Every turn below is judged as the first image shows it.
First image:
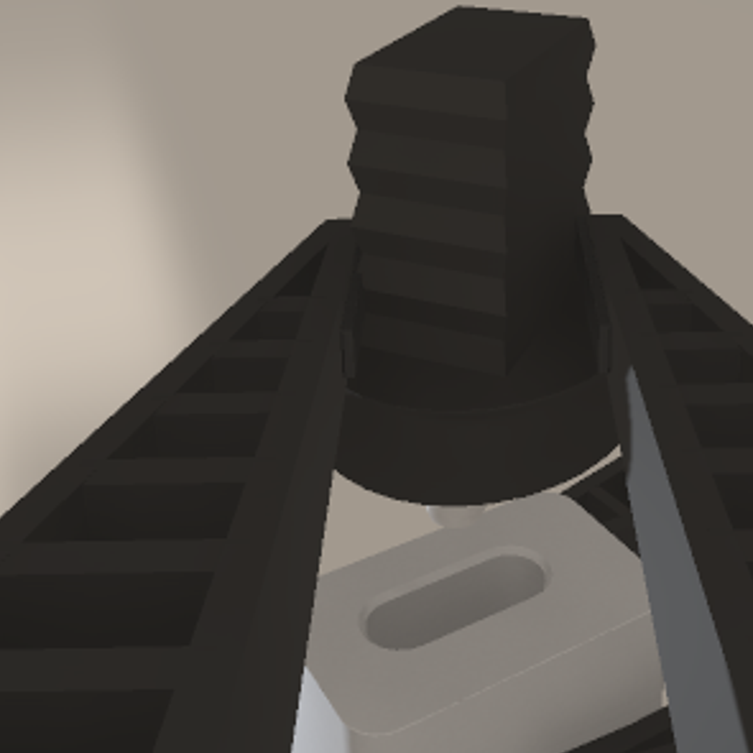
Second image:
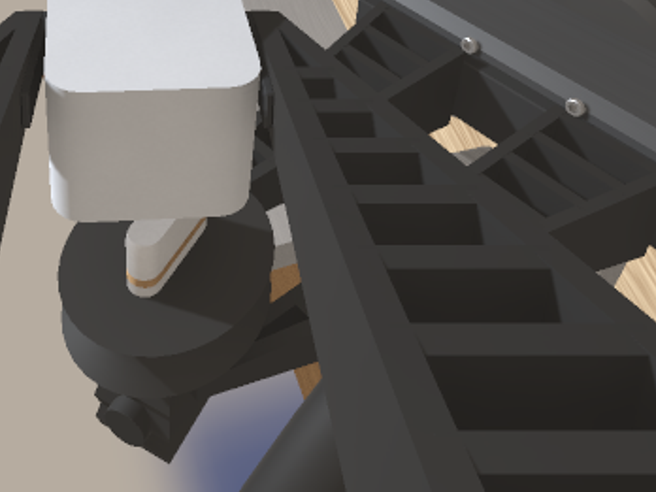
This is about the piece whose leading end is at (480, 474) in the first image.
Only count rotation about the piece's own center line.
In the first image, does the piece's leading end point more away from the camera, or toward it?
away
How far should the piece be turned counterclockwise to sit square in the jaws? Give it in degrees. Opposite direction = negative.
23
